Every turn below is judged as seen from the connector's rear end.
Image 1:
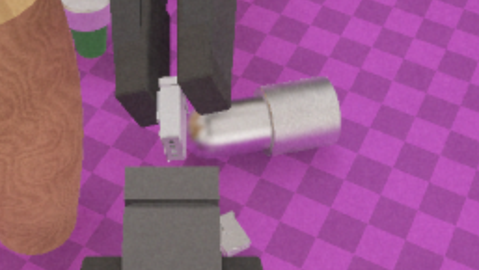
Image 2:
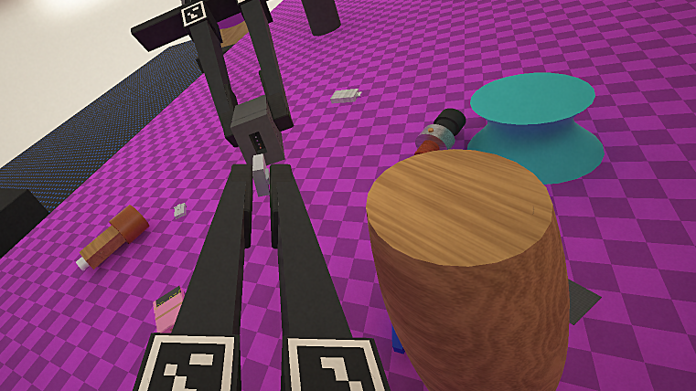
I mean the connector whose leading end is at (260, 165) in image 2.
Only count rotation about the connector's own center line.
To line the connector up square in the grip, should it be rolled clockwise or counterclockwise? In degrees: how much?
clockwise, 13 degrees
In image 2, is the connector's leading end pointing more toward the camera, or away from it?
away
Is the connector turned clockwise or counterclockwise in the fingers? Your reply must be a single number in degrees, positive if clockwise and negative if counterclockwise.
-13
